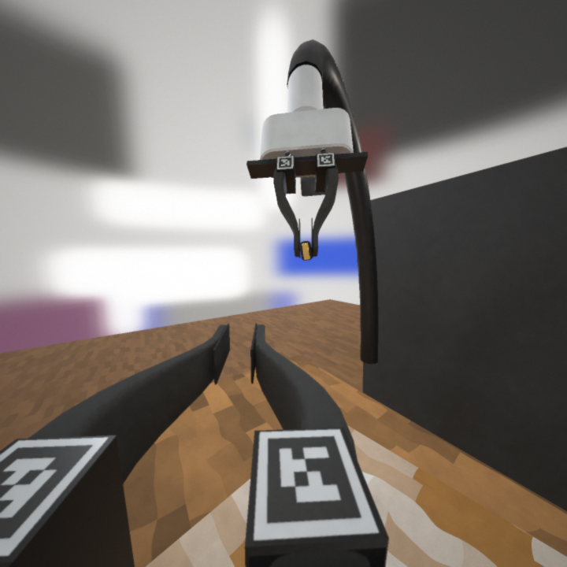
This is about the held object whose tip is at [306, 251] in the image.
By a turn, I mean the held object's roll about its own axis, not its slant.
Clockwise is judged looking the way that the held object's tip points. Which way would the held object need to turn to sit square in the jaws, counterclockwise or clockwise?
counterclockwise
